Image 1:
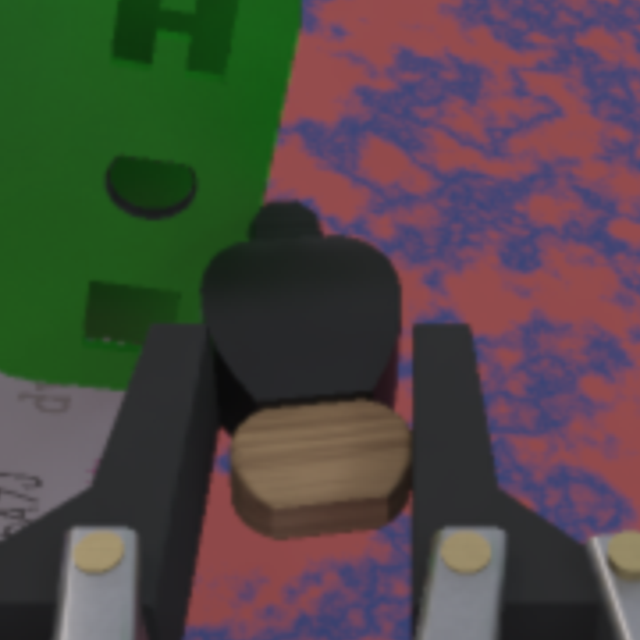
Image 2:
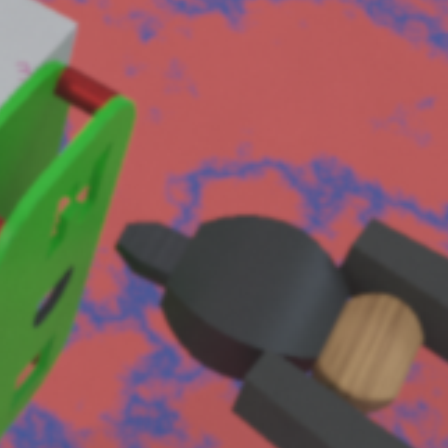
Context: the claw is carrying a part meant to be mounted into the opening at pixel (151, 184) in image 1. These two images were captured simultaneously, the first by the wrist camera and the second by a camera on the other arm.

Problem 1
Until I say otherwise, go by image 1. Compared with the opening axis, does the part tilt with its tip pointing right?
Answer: no
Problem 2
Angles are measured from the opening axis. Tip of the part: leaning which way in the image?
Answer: Left
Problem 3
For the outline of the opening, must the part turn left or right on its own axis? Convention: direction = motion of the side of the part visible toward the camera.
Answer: right
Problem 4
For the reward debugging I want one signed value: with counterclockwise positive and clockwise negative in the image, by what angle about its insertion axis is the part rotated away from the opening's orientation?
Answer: 11°
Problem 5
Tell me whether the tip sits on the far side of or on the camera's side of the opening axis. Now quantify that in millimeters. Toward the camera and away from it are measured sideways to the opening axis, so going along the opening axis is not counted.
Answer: far side, 0.8 mm
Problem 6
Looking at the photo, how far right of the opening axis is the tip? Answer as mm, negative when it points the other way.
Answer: +17.8
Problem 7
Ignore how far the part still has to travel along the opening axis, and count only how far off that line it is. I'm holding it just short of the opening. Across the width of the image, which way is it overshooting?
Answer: To the right.
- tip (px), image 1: (281, 209)
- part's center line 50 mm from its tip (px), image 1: (326, 497)
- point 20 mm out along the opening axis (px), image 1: (137, 279)
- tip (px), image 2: (120, 235)
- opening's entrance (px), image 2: (53, 296)
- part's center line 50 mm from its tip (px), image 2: (388, 365)
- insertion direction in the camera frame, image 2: [-0.82, -0.53, 0.24]
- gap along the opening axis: 2.6 mm
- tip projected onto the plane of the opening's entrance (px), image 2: (107, 228)
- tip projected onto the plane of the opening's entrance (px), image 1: (281, 197)
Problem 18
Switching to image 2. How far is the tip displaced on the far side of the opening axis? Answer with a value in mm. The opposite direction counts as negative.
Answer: +9.9
